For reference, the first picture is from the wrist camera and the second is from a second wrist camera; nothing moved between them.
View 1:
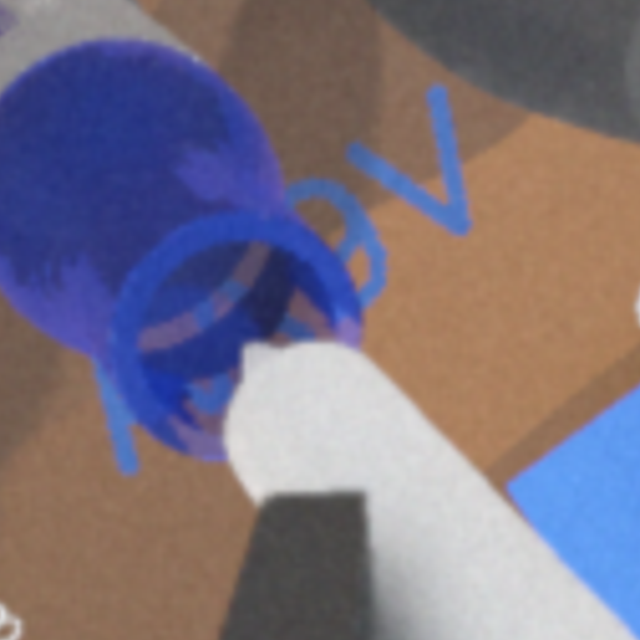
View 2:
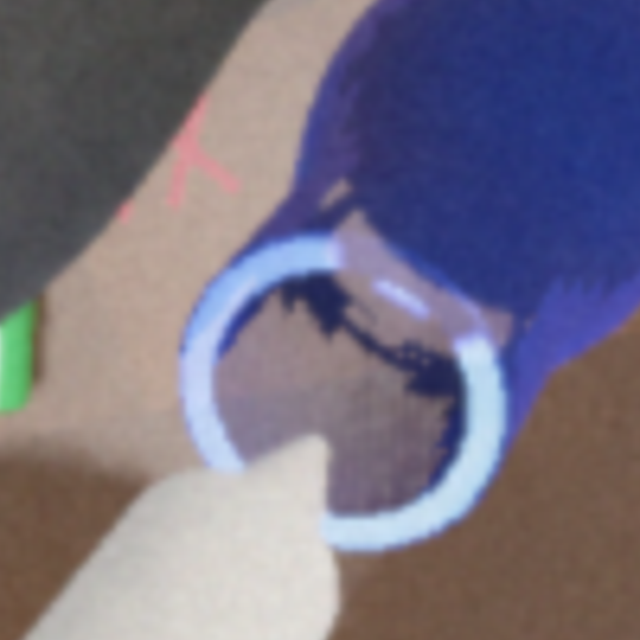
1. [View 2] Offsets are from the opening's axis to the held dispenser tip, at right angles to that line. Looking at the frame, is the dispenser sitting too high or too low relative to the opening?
Too low
